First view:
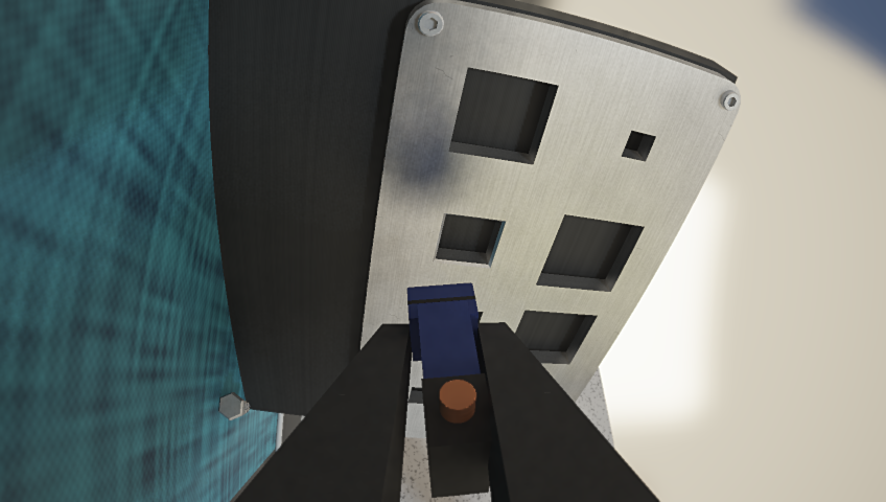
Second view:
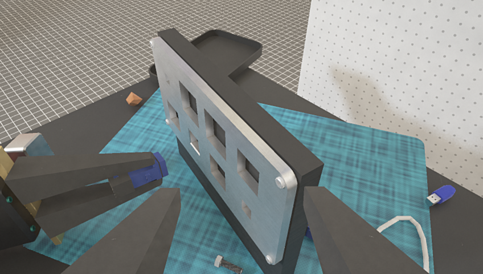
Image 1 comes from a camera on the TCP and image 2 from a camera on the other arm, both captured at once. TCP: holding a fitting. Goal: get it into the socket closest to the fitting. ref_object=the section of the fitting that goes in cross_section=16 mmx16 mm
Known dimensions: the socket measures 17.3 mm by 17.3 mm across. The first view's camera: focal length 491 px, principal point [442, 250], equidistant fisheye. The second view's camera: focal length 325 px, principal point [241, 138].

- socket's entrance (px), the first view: [468, 242]
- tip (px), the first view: [440, 306]
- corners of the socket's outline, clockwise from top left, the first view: [446, 215], [502, 222], [488, 266], [435, 260]
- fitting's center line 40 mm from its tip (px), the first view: [457, 446]
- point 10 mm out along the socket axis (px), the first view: [471, 263]
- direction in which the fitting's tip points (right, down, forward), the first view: [-0.09, -0.63, 0.77]
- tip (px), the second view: [163, 163]
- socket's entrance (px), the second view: [193, 141]
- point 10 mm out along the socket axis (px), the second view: [183, 146]
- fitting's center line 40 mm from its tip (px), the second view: [117, 181]
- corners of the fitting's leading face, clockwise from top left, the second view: [158, 151], [165, 160], [168, 174], [162, 165]
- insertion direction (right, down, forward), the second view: [0.84, -0.37, 0.40]
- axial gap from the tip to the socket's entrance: 30.0 mm
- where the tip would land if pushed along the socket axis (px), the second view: [194, 149]
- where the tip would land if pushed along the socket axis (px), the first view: [434, 235]
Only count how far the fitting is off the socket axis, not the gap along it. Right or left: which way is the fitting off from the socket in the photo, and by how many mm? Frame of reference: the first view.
Left, 10.0 mm
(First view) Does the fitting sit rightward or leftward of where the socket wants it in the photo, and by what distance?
Leftward, 10.0 mm
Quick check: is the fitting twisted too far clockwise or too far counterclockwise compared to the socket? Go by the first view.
counterclockwise
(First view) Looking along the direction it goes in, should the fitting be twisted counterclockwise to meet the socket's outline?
No.
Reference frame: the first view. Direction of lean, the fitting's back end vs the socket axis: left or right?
right
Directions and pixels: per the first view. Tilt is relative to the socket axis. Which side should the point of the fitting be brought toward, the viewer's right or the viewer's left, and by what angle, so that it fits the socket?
The viewer's right, 2°
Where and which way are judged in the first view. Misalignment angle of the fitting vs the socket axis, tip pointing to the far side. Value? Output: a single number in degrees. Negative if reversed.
-1
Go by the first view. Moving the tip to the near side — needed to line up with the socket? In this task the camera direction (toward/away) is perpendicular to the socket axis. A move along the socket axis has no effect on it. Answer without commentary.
no
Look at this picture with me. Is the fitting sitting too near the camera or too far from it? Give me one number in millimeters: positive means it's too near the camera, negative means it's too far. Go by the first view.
+4.3 mm
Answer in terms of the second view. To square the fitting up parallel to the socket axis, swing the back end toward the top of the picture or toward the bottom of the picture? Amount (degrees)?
down, 1°
